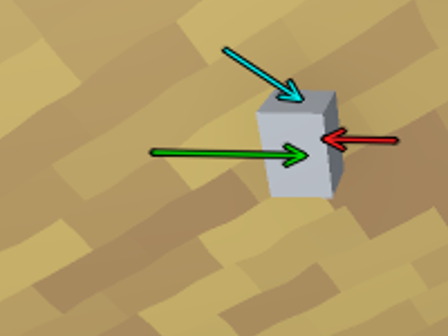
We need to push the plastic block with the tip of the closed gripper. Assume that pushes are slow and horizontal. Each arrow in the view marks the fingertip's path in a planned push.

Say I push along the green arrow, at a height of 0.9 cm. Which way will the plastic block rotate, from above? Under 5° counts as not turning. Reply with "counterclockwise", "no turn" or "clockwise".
counterclockwise

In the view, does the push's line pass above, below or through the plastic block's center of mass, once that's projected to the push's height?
Below it

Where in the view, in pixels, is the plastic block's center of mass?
(303, 143)

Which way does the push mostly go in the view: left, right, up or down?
right
